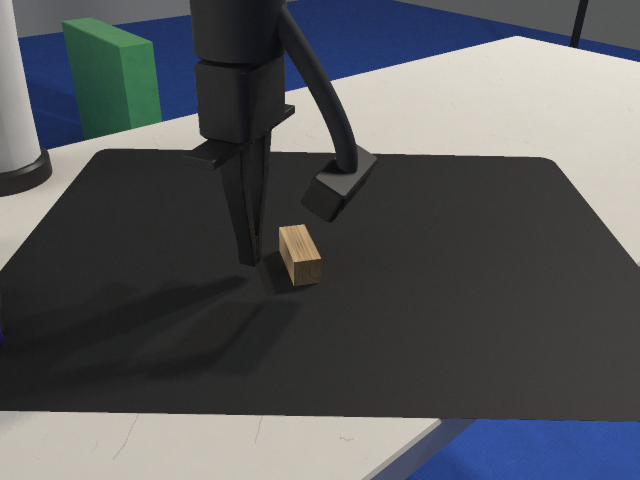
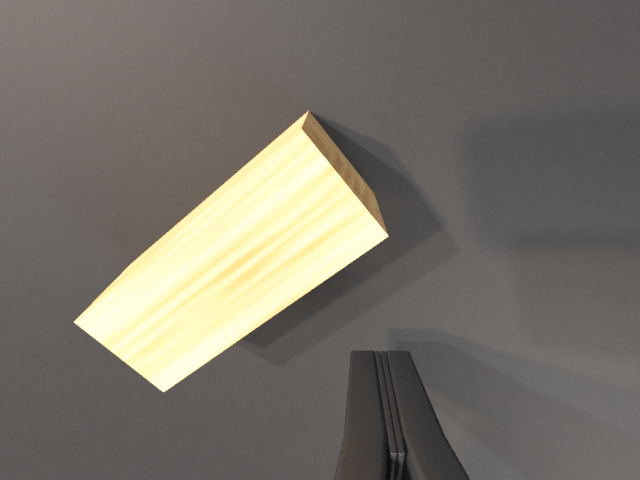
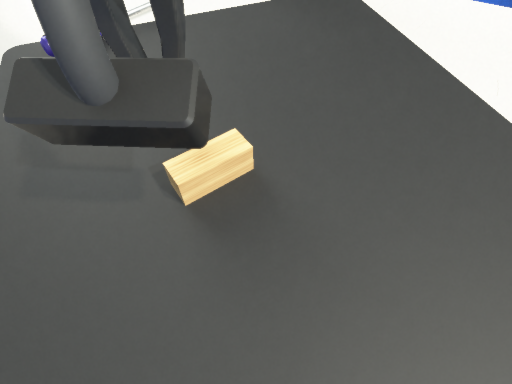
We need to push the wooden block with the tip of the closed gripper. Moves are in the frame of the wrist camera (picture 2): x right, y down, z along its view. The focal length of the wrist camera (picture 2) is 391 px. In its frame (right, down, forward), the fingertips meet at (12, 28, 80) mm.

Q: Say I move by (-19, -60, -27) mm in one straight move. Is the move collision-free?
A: No.

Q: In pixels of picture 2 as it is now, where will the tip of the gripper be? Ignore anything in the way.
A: (268, 5)

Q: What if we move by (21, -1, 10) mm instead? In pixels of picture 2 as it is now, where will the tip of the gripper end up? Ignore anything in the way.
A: (462, 353)
